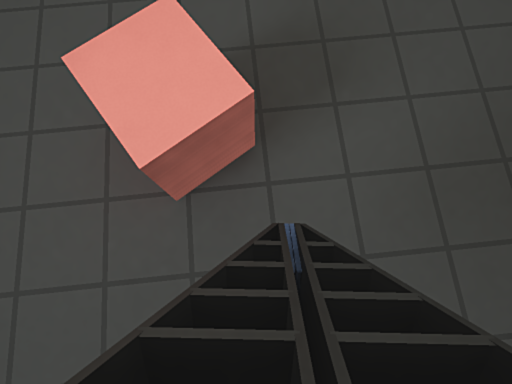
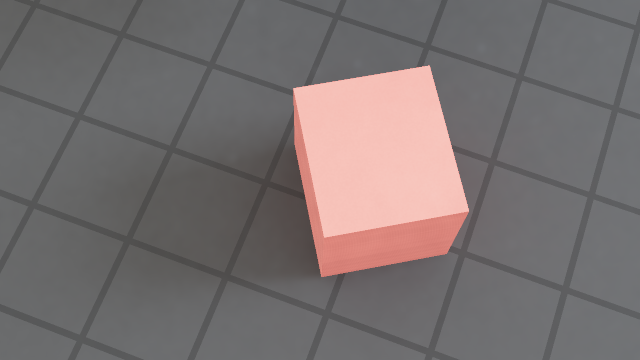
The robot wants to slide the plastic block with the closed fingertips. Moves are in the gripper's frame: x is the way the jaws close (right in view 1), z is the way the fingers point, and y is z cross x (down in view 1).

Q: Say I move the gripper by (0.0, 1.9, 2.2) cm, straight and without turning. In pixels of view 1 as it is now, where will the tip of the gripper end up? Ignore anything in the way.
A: (280, 247)

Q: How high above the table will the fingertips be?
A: 1.6 cm

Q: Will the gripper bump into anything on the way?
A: No

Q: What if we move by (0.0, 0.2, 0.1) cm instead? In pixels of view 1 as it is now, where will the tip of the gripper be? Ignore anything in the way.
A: (287, 242)

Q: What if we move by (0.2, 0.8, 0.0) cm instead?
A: (291, 260)
